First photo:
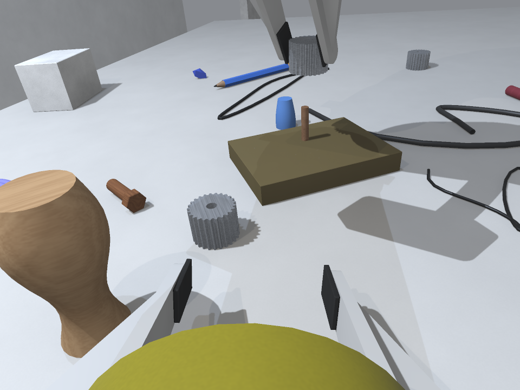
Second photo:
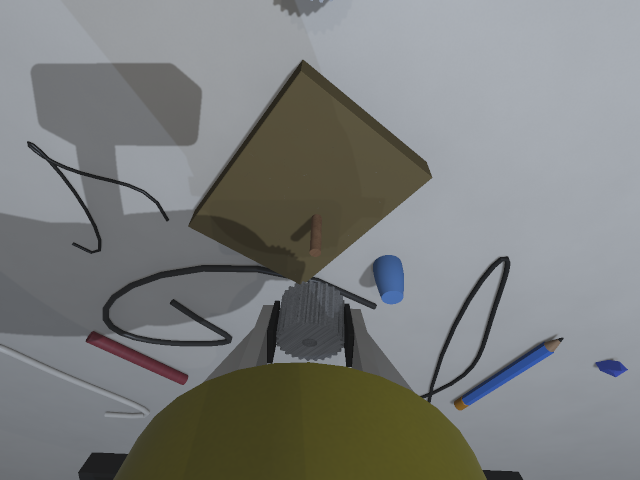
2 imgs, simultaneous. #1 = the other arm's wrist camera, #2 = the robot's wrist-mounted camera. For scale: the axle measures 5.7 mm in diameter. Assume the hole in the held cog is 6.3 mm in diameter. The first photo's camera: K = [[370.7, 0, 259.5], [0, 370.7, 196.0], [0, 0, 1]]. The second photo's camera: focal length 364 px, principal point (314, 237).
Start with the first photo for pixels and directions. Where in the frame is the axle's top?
(304, 106)
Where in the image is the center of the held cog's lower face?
(308, 70)
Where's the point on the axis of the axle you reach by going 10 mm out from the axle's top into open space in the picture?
(304, 93)
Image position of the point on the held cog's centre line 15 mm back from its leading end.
(308, 48)
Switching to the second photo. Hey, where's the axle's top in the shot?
(315, 252)
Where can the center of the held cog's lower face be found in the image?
(313, 301)
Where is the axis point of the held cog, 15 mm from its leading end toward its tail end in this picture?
(310, 329)
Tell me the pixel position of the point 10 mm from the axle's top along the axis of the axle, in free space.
(314, 267)
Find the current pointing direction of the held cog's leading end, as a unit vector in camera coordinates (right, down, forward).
[0.06, -0.66, 0.75]
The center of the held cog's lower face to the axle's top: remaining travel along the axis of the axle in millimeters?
26 mm
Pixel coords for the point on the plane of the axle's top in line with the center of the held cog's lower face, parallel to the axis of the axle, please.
(314, 260)
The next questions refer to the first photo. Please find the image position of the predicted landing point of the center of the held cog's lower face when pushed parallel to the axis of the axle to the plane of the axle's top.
(308, 104)
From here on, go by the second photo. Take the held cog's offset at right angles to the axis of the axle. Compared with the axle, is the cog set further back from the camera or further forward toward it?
Further back
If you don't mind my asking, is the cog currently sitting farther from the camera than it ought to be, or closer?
farther
